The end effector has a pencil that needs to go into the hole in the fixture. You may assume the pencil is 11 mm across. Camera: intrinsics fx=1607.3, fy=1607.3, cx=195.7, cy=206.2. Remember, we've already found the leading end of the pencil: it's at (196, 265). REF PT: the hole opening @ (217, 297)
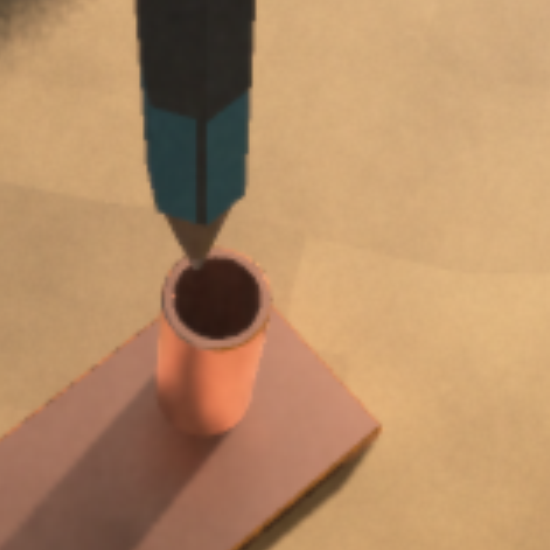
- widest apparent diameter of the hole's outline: 89 px
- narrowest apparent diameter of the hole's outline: 82 px
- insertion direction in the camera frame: [-0.04, 0.41, 0.91]
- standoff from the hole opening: 20 mm
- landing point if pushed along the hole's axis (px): (190, 324)
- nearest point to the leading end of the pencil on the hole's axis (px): (226, 236)
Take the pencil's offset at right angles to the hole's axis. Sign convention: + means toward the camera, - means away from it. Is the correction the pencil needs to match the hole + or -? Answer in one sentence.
The correction is -.
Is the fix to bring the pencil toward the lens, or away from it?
Away from the lens, 4 mm.
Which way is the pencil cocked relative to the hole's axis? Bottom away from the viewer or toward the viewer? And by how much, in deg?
toward, 1 degree
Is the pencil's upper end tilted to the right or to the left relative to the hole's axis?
left
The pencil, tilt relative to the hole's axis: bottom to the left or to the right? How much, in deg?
right, 3 degrees
